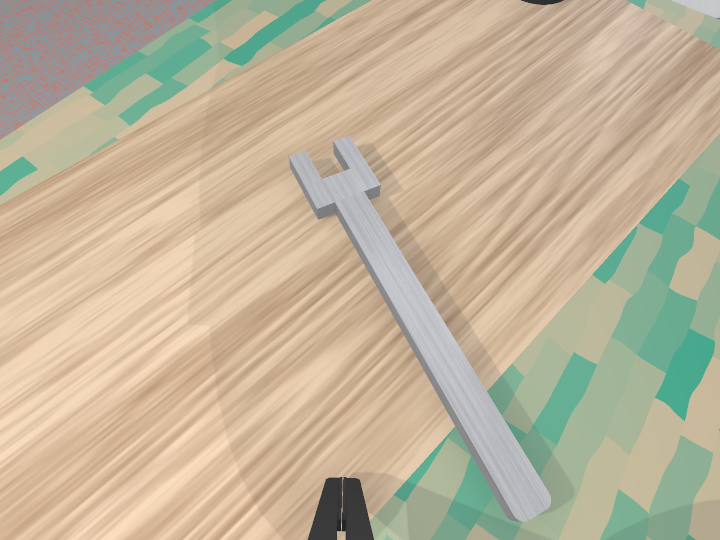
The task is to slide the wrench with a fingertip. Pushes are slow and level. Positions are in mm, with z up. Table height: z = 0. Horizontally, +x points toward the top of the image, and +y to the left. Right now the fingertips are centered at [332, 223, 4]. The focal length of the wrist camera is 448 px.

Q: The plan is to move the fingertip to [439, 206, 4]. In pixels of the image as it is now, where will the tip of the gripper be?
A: [385, 216]

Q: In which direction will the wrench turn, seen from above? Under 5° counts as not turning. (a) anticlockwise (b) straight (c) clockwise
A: c
